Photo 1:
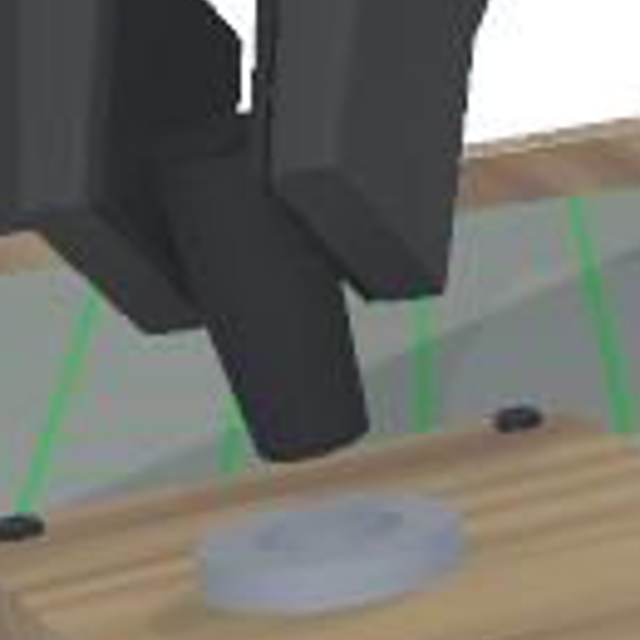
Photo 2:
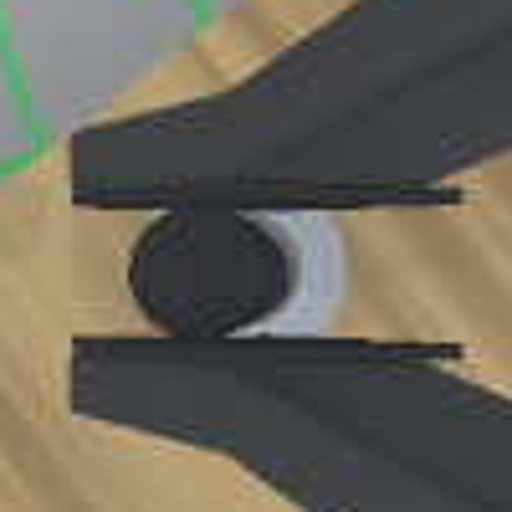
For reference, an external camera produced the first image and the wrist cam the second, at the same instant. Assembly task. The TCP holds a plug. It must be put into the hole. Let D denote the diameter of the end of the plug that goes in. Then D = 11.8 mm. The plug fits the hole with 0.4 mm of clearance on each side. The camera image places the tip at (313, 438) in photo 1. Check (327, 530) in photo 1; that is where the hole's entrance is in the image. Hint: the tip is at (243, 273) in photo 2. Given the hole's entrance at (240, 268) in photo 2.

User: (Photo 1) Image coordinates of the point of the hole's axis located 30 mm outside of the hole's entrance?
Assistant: (267, 171)
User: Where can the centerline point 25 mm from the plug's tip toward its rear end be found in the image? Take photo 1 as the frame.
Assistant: (228, 152)
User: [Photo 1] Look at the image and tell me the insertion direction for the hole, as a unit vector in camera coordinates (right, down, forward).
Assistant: [0.12, 0.94, 0.32]
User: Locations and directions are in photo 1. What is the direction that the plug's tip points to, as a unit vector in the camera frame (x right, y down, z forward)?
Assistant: [0.21, 0.87, 0.44]
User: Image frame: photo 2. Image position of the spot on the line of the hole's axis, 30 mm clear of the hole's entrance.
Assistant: (237, 288)
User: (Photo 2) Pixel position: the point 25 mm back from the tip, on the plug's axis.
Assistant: (198, 272)
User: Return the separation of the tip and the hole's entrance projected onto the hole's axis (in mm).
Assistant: 7.8 mm
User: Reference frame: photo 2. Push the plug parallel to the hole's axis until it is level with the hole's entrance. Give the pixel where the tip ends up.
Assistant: (244, 268)
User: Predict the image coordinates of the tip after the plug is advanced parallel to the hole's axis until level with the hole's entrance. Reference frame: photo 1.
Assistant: (328, 529)
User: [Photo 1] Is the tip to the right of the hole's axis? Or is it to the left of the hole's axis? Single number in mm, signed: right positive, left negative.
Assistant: 0.1
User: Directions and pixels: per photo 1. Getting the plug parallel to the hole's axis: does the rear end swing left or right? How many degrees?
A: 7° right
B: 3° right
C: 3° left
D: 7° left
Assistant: A
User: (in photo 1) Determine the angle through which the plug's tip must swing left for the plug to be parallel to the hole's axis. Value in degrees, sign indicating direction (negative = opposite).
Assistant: 7
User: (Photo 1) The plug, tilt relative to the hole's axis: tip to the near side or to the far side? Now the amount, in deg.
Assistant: Far side, 7°
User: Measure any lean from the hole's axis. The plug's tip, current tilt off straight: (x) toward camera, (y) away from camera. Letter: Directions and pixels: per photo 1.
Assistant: y
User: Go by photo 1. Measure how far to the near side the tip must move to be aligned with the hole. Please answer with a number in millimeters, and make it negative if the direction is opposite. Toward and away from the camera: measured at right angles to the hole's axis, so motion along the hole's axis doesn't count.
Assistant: 0.4
